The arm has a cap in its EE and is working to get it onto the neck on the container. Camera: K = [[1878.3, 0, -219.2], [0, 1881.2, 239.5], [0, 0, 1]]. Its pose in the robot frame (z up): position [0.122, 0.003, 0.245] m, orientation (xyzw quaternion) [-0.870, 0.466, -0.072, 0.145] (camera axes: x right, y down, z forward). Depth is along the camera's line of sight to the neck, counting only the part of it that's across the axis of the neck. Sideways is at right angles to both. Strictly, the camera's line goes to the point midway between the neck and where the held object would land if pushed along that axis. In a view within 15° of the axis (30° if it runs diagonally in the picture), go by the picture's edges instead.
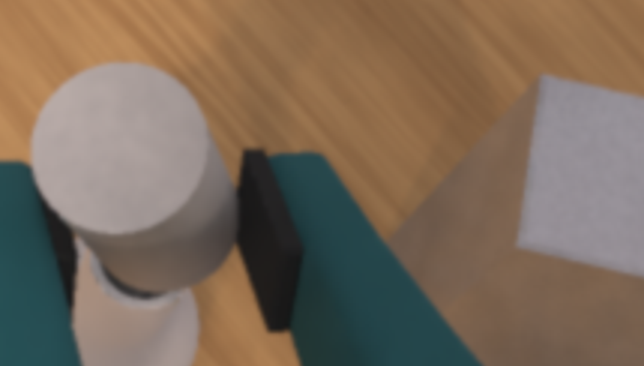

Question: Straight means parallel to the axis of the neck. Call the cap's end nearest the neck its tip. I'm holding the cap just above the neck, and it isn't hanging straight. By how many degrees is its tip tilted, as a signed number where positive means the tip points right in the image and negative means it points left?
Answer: 12°
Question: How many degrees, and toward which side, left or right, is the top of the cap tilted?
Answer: 12 degrees, left
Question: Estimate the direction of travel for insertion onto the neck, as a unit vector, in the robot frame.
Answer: [0.00, 0.00, -1.00]
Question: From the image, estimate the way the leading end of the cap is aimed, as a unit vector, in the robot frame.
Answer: [0.26, -0.20, -0.94]
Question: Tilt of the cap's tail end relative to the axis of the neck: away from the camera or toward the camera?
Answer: toward
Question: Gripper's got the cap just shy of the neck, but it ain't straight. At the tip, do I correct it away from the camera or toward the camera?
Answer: Toward
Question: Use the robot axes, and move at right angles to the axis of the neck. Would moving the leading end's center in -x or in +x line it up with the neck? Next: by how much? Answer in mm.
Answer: 0 mm
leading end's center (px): [163, 218]
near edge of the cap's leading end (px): [131, 286]
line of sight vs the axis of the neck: 21°
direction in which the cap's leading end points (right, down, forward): [0.32, 0.20, 0.93]
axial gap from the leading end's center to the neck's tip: 12 mm
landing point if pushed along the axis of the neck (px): [142, 256]
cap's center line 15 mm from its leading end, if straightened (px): [193, 165]
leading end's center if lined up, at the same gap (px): [163, 220]
